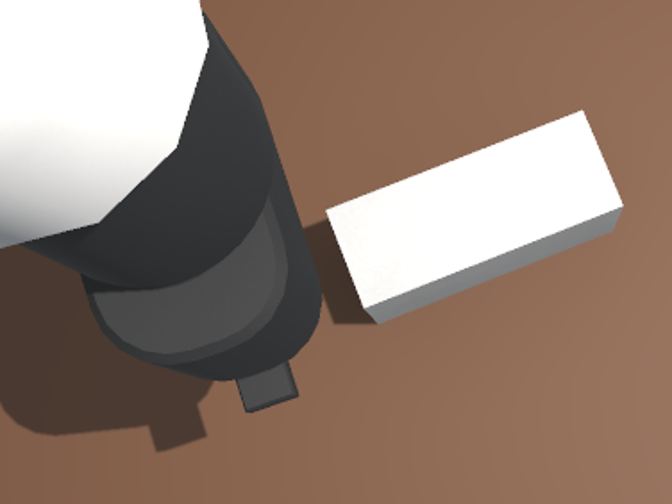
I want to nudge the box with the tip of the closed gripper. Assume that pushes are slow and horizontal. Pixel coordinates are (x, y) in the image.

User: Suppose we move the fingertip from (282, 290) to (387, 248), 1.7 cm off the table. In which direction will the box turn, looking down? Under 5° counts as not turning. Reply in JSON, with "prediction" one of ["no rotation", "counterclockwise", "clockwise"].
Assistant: {"prediction": "no rotation"}
